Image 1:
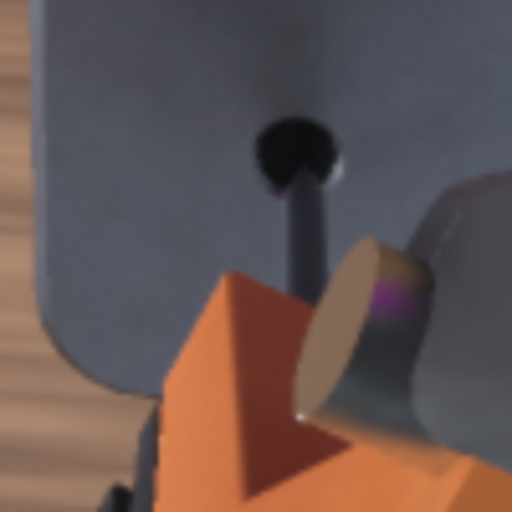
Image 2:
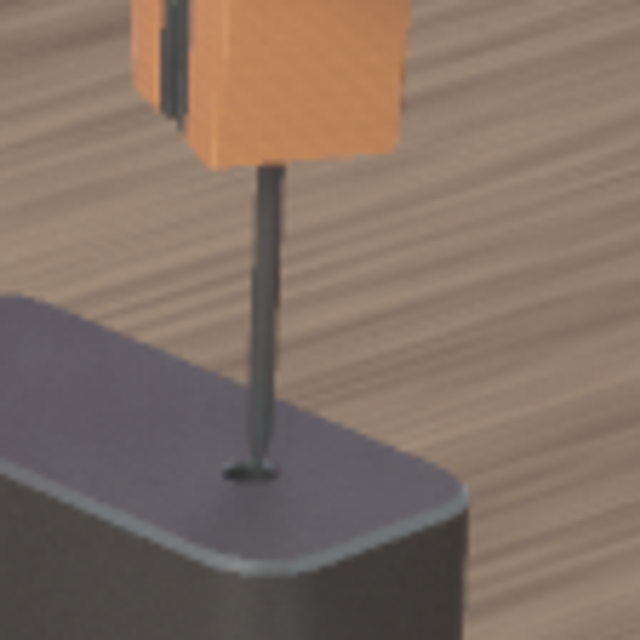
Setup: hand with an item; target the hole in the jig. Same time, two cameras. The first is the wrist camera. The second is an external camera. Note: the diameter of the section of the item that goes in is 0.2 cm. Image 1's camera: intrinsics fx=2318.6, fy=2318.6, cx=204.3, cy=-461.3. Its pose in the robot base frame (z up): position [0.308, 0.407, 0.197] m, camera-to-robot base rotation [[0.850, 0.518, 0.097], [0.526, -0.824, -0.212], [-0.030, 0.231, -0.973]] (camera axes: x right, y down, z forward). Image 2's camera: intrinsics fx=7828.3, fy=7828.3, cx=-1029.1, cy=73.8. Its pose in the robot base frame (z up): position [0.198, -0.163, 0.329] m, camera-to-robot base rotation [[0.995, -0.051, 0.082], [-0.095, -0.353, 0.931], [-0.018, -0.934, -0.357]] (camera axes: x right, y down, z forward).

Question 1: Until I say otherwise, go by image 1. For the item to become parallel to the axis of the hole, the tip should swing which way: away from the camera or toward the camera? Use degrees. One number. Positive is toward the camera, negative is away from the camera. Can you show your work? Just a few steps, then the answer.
Tip at (304, 167)
10 mm back along its center line: (307, 276)
If it were straight, that would be at (307, 276)
The difference has a component of 0.3 px away from the camera
At about 19.82 px/mm, that's 0.3 / 19.82 = 0.0 mm
Its rear end leans asin(0.0 / 10) = 0° that way
Answer: 0
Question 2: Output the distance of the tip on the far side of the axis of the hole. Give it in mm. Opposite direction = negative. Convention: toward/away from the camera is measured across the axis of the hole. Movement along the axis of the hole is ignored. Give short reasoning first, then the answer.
Image 1: tip at (304, 167), hole at (297, 158)
Image 2: tip at (257, 469), hole at (250, 471)
Let g be the gap along the axis, d the offset away from image 1's camera, and s the offset to the right in image 1
s ≈ 0.4 mm
In image 1 it looks 0.4 mm out along the axis: 0.47 g + 0.88 d = 0.4
In image 2 it looks 0.1 mm out along the axis: 0.92 g - 0.27 d + 0.3 s = 0.1
Solving: g = 0.1 mm, d = 0.4 mm
Answer: 0.4
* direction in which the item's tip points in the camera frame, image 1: [0.03, -0.23, 0.97]
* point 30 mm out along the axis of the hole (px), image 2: (266, 95)
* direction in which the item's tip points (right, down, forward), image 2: [0.02, 0.93, 0.36]
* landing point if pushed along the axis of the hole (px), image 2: (257, 471)
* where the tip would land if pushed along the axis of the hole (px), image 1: (304, 165)
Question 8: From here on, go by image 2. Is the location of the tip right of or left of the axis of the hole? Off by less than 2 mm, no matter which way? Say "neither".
neither
